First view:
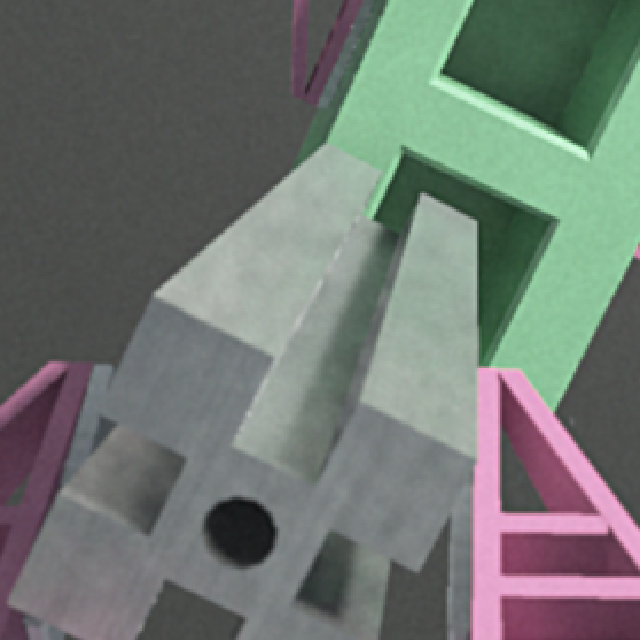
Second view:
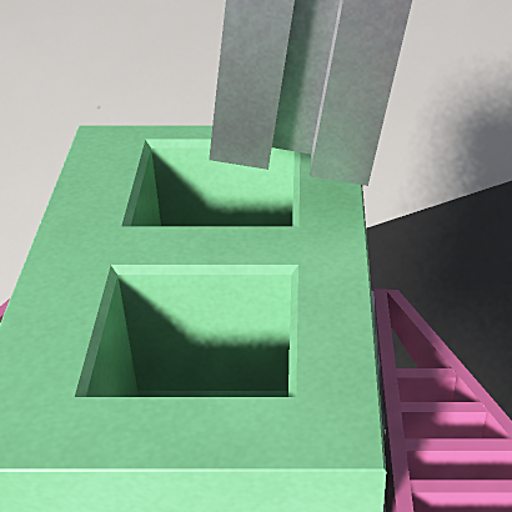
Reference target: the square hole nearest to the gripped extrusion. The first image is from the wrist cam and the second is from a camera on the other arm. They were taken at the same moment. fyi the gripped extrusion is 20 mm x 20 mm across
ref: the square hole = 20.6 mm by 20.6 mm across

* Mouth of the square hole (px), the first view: (443, 264)
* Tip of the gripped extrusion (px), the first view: (364, 257)
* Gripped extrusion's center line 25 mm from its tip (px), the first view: (349, 290)
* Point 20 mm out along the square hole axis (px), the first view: (466, 301)
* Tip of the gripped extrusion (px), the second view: (292, 134)
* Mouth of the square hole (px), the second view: (216, 180)
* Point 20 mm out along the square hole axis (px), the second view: (205, 35)
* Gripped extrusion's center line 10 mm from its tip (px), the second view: (305, 63)
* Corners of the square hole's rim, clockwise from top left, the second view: (150, 142), (294, 142), (292, 223), (129, 223)
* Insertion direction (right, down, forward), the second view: [0.00, 0.76, 0.65]
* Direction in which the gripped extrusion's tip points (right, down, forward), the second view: [-0.16, 0.75, 0.64]
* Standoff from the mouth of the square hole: 6 mm
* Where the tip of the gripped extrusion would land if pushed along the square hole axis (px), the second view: (293, 171)
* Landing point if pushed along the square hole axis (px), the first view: (360, 247)
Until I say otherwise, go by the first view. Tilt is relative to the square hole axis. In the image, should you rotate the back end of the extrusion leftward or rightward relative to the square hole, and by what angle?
Rightward, 8.5°
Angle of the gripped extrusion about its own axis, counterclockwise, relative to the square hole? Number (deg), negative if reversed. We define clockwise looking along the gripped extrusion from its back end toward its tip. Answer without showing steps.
-2.0
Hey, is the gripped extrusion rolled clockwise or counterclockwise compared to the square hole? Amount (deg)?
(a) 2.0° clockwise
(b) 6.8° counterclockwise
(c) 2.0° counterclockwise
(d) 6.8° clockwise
a
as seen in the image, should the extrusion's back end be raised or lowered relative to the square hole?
it should be lowered.
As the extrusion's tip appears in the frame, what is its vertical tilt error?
Tip tilted down
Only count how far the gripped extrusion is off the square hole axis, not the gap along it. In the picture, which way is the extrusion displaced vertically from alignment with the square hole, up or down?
Up
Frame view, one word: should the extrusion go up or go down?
down
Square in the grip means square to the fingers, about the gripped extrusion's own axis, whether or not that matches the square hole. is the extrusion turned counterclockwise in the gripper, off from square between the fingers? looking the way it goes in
no
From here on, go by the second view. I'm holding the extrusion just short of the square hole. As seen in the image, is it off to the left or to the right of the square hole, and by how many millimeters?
To the right, 10 mm
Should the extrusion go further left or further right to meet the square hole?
left
